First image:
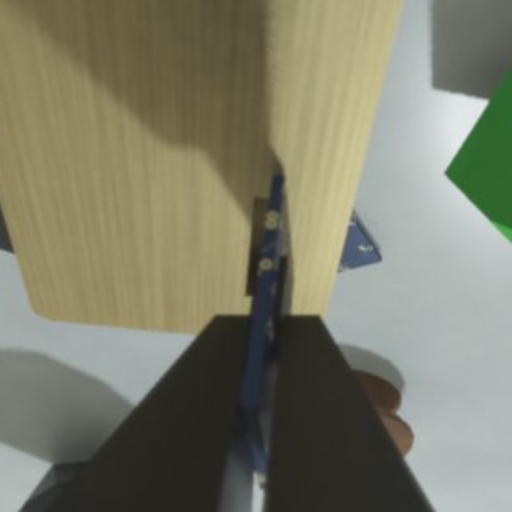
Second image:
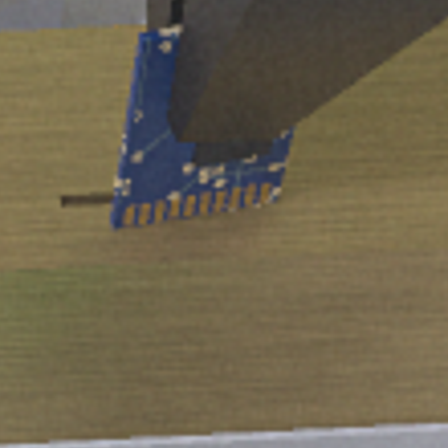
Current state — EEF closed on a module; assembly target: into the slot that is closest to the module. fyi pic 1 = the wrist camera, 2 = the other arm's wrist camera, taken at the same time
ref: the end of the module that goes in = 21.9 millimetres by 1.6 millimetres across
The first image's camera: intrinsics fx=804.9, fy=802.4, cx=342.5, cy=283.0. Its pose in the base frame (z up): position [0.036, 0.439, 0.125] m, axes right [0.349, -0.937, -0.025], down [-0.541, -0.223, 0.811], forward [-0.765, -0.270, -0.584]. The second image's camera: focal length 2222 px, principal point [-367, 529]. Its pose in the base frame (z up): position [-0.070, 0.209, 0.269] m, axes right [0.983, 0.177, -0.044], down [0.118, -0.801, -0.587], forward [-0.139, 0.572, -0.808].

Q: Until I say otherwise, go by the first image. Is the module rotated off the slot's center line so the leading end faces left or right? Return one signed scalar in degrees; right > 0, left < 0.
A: 1
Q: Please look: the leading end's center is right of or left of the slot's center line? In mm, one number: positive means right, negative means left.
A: 4
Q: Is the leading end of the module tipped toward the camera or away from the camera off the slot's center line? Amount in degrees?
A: 1 degree toward
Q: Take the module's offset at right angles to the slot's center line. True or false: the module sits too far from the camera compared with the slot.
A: False
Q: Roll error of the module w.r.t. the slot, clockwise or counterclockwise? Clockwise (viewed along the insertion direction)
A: counterclockwise
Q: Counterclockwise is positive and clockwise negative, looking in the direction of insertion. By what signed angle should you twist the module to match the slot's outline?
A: -9°
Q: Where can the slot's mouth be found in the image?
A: [255, 251]
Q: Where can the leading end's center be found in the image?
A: [284, 230]
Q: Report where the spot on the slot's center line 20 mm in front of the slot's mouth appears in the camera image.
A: [241, 379]
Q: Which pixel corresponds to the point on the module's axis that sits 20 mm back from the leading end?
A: [268, 362]
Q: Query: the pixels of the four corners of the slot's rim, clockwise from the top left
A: [253, 196], [269, 198], [257, 297], [244, 296]
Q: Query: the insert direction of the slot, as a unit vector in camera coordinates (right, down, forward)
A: [0.03, -0.81, 0.58]
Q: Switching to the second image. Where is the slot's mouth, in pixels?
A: [146, 196]
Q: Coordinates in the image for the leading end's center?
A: [193, 212]
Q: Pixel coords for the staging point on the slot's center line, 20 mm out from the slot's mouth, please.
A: [169, 81]
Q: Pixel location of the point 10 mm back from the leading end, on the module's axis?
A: [204, 155]
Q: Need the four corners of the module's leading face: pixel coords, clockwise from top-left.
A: [109, 222], [272, 194], [276, 202], [113, 231]
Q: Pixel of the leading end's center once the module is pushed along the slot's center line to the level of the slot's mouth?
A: [192, 214]
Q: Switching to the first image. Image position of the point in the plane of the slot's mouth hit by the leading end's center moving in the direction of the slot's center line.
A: [284, 229]
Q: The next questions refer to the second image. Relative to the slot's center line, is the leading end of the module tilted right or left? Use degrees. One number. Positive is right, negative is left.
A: 1
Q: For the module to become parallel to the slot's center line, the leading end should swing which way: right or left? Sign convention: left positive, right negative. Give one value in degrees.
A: 1
